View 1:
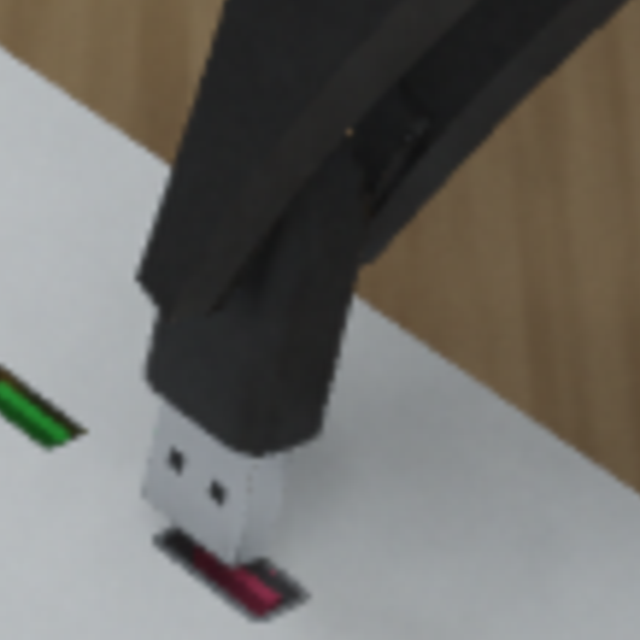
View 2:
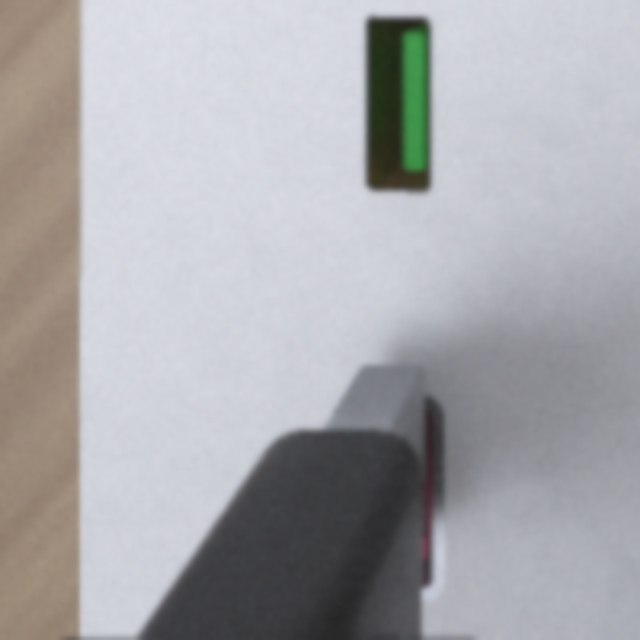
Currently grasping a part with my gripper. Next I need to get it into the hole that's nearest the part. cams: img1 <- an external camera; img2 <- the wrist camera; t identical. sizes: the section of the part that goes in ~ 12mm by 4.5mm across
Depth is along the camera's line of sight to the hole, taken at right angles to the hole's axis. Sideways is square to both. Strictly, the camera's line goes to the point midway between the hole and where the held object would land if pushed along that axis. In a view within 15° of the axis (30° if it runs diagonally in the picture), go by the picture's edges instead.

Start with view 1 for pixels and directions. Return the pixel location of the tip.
(203, 527)

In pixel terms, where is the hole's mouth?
(230, 567)

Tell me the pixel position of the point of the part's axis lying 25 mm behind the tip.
(260, 274)

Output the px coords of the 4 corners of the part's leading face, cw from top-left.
(138, 497), (176, 484), (269, 557), (230, 570)

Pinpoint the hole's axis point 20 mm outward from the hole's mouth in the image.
(250, 376)

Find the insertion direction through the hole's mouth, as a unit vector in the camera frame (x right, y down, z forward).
[-0.07, 0.89, 0.44]

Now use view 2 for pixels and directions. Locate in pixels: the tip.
(392, 450)

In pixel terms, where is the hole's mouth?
(398, 495)

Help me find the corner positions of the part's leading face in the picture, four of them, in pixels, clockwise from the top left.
(360, 363), (425, 363), (424, 537), (360, 537)

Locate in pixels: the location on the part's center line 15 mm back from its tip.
(327, 577)

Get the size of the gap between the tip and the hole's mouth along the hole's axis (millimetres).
1.7 mm

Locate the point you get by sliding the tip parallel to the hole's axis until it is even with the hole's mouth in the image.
(402, 438)

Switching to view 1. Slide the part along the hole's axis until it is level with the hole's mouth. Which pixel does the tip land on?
(201, 542)

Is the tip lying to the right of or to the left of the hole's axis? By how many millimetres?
Left, 2.7 mm

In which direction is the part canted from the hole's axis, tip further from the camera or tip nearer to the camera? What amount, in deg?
Nearer, 5.9 deg

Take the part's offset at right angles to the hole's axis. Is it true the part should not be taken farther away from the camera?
Yes

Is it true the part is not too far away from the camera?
No

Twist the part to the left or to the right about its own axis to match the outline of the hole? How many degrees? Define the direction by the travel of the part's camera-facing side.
Right, 0.3 deg
